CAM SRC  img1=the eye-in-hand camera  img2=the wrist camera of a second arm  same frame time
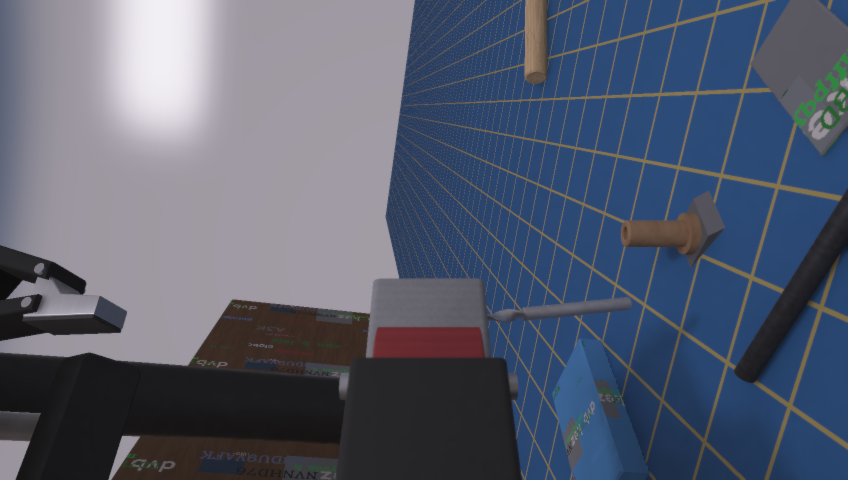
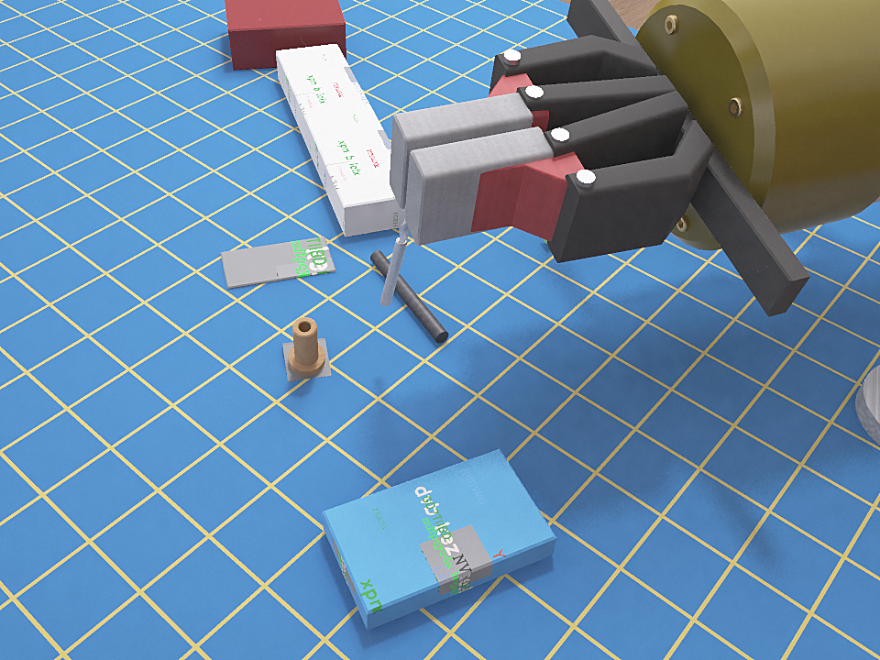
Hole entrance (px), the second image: (304, 326)
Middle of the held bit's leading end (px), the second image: (385, 303)
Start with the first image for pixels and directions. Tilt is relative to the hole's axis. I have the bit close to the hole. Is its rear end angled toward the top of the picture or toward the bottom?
Bottom
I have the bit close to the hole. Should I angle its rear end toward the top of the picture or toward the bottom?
Top
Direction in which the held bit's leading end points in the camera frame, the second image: [-0.21, 0.61, 0.76]
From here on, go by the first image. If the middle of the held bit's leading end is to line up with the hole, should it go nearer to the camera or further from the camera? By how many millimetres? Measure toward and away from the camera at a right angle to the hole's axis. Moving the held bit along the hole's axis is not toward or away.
16.7 mm further
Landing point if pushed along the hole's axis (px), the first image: (647, 303)
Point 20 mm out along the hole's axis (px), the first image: (552, 233)
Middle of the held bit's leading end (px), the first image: (629, 303)
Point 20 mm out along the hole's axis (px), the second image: (301, 285)
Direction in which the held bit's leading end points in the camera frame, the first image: [0.99, -0.09, 0.12]
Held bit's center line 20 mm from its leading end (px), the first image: (551, 311)
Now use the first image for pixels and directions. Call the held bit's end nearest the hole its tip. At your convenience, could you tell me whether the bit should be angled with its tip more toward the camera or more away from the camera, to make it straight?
Toward
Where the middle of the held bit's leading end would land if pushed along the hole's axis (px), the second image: (384, 311)
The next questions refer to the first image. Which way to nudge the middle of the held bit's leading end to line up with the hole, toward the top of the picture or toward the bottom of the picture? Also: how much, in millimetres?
18.2 mm up
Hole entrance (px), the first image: (624, 233)
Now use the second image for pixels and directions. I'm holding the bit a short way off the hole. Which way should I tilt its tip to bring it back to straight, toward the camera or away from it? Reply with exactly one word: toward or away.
away
